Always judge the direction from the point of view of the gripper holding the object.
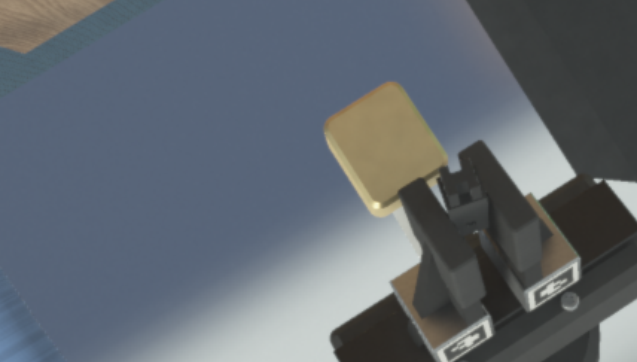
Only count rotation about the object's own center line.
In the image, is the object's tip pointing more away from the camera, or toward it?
Toward
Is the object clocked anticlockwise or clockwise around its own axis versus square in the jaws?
Anticlockwise
